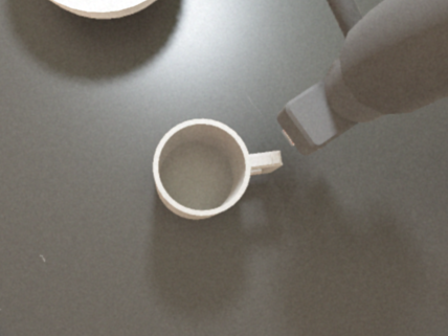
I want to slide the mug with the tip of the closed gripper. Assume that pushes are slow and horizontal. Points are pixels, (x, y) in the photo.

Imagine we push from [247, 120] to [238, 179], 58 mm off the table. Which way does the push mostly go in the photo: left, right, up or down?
down

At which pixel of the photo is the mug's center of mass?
[205, 172]

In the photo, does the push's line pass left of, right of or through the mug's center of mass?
Right of it

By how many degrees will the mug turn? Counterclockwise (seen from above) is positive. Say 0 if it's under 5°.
-30
